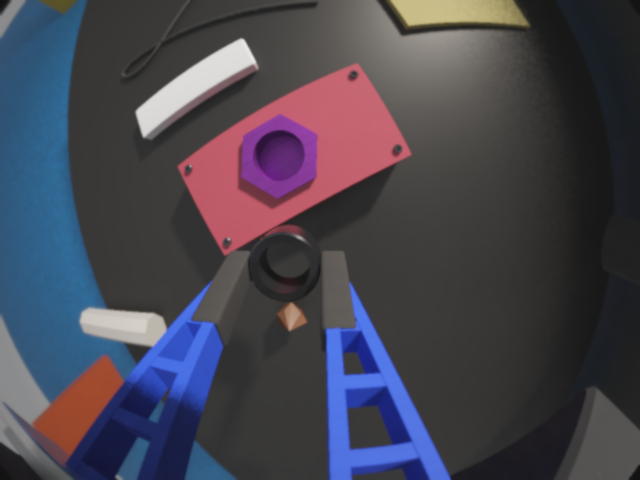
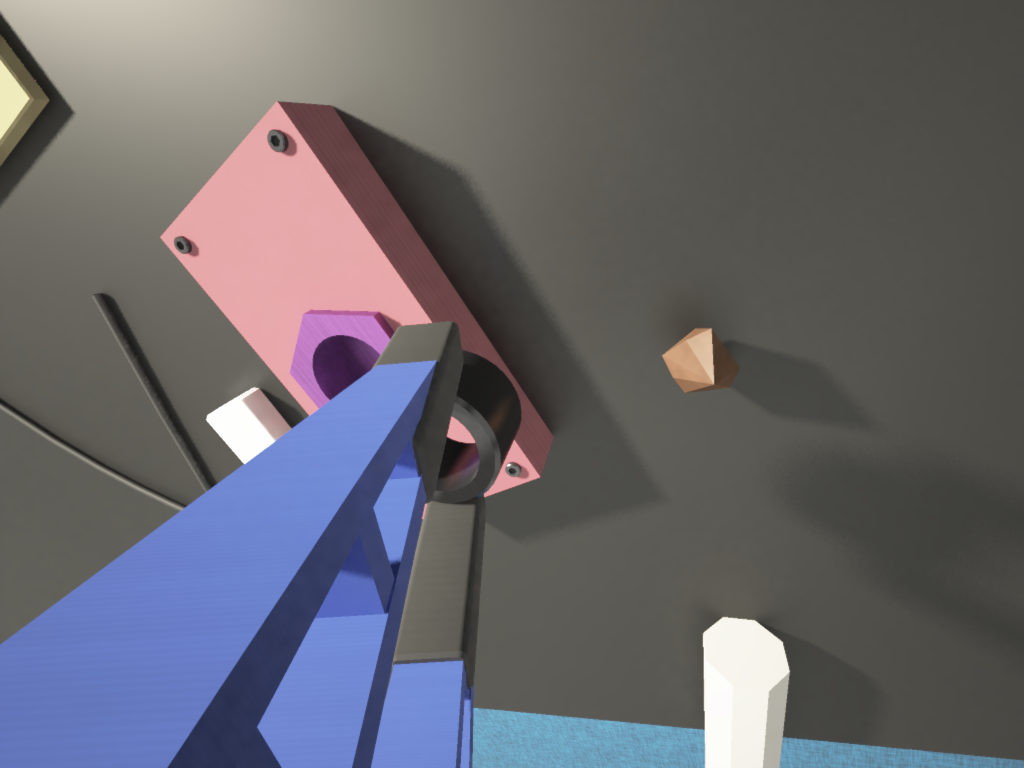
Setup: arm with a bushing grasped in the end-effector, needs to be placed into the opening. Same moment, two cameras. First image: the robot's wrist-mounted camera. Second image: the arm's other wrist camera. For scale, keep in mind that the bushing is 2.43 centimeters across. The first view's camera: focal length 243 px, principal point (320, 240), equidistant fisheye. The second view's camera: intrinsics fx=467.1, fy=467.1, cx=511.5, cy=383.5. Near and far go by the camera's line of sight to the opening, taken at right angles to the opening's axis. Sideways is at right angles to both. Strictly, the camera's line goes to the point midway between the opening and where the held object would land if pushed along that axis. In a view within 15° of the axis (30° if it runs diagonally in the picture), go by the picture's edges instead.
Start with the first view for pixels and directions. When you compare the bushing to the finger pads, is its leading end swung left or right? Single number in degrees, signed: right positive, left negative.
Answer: 0
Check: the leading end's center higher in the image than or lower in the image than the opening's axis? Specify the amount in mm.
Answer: Lower, 42.0 mm
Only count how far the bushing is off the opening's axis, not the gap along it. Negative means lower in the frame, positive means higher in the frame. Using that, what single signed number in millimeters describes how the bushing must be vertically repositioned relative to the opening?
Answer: +42.0 mm
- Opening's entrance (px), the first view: (278, 155)
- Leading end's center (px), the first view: (289, 256)
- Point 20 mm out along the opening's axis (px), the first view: (269, 148)
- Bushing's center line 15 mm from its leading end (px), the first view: (283, 269)
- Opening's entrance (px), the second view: (352, 377)
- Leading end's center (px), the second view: (461, 406)
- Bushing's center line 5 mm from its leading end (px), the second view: (452, 419)
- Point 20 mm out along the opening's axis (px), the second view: (305, 415)
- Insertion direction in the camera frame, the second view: [0.26, -0.46, 0.85]
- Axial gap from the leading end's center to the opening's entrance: 23.9 mm
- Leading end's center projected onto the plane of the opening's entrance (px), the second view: (496, 356)
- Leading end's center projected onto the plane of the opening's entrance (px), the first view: (295, 243)
